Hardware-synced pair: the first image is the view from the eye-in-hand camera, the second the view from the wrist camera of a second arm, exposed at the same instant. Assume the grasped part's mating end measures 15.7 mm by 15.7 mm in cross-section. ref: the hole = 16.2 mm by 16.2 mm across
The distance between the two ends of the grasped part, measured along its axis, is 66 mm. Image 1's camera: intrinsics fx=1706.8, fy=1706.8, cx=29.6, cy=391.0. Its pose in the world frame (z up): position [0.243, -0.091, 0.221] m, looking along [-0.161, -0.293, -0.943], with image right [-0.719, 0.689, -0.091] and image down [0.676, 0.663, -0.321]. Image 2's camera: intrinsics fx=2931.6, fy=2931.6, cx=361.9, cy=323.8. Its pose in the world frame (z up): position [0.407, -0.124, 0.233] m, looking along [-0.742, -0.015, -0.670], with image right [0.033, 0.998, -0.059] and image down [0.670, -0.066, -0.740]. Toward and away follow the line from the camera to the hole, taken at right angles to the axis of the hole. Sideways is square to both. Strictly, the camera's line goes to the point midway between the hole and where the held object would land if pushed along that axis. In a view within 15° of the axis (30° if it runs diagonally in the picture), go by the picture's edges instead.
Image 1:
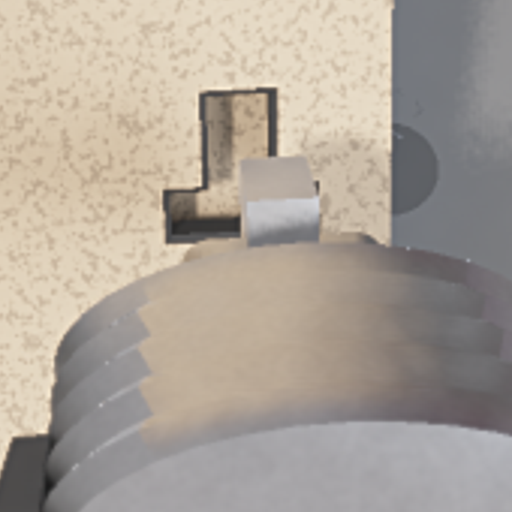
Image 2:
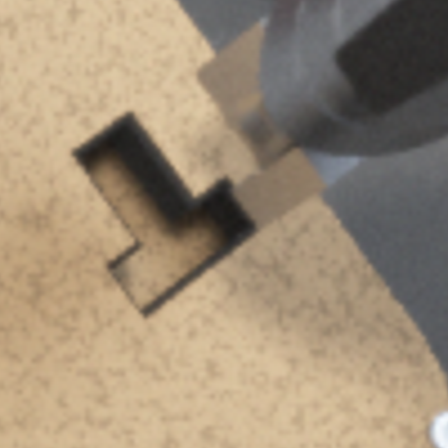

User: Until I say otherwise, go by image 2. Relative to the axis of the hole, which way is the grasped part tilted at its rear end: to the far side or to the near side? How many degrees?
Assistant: 0.0°
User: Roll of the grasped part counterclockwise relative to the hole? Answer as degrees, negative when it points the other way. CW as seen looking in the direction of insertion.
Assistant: 0.0
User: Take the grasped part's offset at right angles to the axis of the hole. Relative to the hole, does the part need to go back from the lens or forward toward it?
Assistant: Forward toward the lens, 2.1 mm.
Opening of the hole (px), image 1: [240, 166]
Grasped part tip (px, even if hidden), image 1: [273, 229]
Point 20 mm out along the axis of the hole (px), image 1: [251, 223]
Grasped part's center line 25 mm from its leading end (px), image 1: [294, 321]
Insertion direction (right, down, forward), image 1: [0.05, -0.41, 0.91]
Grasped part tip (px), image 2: [263, 123]
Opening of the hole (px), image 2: [153, 201]
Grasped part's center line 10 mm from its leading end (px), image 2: [311, 89]
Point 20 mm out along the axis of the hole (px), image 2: [239, 139]
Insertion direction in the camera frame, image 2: [-0.47, 0.26, 0.84]
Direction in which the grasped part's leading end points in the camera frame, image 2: [-0.47, 0.26, 0.84]
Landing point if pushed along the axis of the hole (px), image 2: [167, 192]
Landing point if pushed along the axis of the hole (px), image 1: [258, 166]
